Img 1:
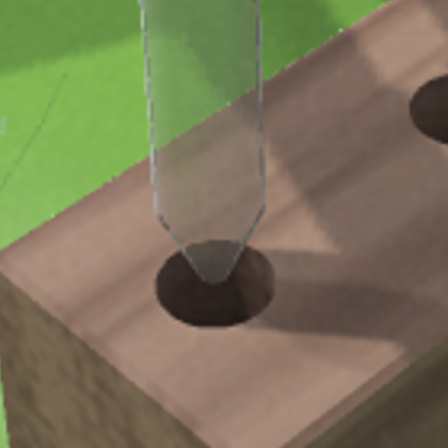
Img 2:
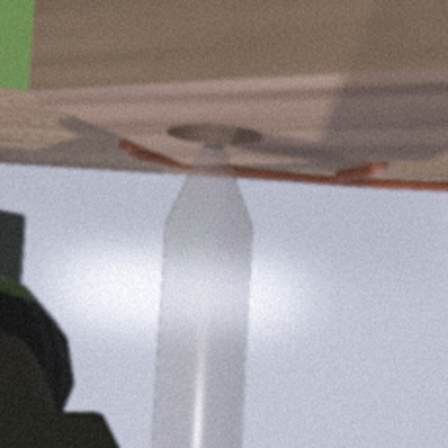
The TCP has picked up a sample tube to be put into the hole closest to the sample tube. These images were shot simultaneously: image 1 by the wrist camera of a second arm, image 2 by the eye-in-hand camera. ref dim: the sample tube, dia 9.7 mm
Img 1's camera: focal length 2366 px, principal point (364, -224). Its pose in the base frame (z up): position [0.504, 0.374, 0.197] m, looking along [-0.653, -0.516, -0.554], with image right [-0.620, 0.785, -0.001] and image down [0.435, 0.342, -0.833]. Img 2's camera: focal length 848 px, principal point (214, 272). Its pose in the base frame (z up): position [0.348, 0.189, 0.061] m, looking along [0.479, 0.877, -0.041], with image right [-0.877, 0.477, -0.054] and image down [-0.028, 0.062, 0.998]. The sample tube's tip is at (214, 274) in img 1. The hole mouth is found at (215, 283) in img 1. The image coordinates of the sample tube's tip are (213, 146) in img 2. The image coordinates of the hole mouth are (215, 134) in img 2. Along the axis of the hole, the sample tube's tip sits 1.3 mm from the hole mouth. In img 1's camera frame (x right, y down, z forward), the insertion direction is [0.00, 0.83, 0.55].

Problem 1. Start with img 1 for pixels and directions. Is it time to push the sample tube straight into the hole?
Yes. It's lined up and straight, so slide it straight in.
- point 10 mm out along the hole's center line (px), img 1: (211, 201)
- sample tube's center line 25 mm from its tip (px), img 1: (202, 59)
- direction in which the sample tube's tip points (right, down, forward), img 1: [0.00, 0.83, 0.55]
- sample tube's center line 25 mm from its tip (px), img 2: (200, 374)
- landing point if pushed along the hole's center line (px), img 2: (214, 135)
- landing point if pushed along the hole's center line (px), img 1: (214, 284)
